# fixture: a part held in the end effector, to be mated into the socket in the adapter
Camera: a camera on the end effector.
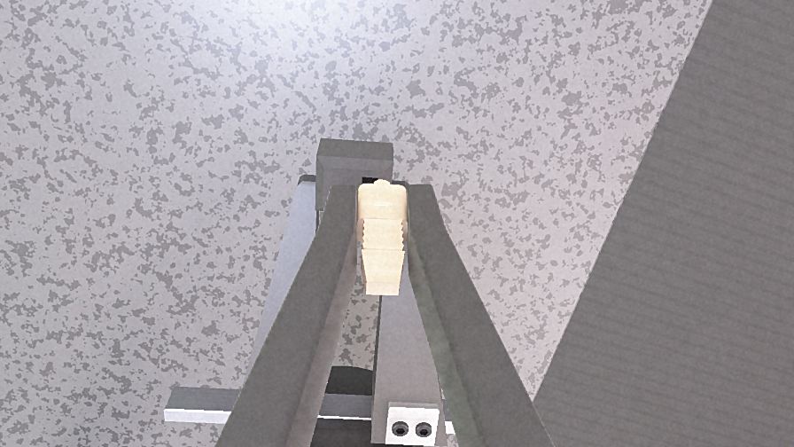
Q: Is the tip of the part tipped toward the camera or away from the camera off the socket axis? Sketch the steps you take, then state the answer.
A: Tip at (381, 181)
30 mm back along its center line: (382, 252)
If it were straight, that would be at (381, 235)
The difference has a component of 17.6 px away from the camera
At about 3.6 px/mm, that's 17.6 / 3.6 = 4.9 mm
Its tail end leans asin(4.9 / 30) = 9° that way, so its tip points toward the camera
Answer: toward
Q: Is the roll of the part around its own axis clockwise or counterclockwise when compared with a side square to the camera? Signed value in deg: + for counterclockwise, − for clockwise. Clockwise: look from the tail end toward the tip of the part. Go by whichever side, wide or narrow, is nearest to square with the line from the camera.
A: -4
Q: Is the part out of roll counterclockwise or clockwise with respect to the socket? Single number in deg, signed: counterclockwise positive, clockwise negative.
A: 1
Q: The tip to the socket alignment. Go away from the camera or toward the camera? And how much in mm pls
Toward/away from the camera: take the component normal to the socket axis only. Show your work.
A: Tip at (381, 181), socket at (370, 182)
Gap along the axis ≈ 2.4 mm
Pushed straight in, it lands at (381, 177)
Its miss has a component of 5.2 px toward the camera
Scale that way ≈ 3.21 px/mm
Offset = 5.2 / 3.21 = 1.6 mm
Answer: away, 1.6 mm
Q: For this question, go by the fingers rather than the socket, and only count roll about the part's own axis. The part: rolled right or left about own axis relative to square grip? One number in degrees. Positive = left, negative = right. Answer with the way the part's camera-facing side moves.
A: -4
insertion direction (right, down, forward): [-0.02, -0.48, 0.87]
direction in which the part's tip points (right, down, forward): [-0.02, -0.62, 0.78]
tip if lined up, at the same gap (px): (369, 186)
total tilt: 9°
